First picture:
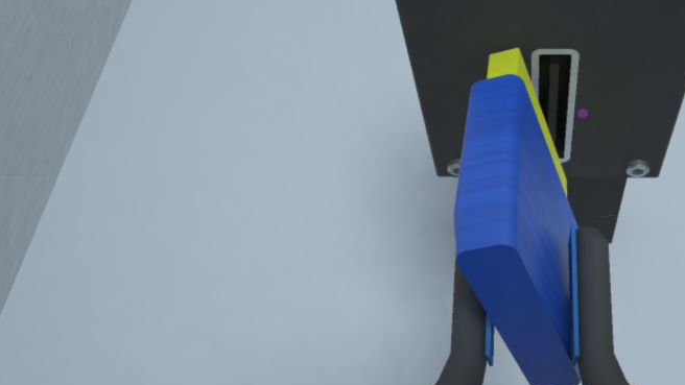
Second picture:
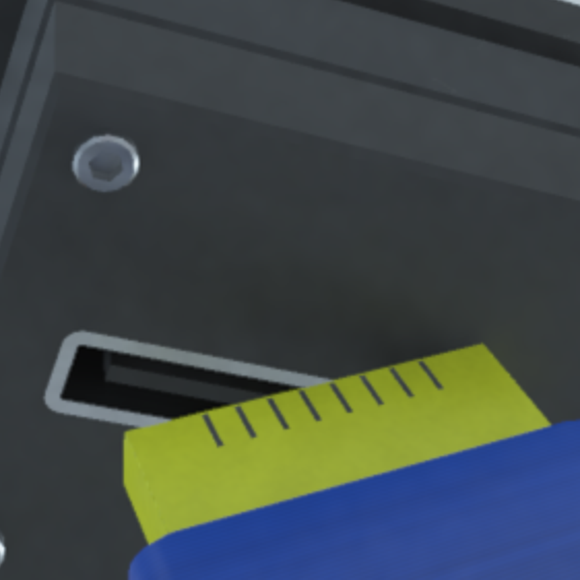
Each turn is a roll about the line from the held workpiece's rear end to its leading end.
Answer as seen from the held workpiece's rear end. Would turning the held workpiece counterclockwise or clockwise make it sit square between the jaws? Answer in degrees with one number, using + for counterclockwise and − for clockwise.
-17

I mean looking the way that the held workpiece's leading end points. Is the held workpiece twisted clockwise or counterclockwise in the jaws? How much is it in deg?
17° counterclockwise
